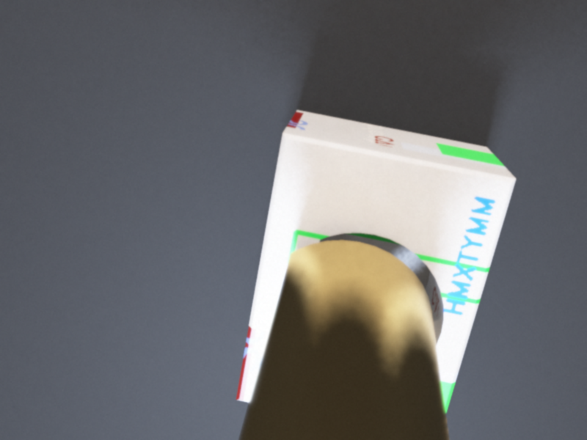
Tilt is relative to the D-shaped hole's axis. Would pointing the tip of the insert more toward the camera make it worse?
Yes
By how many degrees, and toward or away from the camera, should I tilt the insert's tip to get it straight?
6 degrees, away from the camera.
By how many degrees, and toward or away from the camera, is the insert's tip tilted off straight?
6 degrees, toward the camera.
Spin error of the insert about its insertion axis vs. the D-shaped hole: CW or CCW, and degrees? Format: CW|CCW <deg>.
CCW 11
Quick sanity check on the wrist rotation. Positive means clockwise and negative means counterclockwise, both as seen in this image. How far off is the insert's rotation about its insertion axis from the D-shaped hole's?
-11°
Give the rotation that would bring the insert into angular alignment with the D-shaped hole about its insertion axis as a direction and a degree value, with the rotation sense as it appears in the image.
clockwise 11 deg
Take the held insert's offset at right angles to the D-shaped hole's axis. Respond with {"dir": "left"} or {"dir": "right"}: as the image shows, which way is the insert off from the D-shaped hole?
{"dir": "left"}
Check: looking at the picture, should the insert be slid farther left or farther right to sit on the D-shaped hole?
Farther right
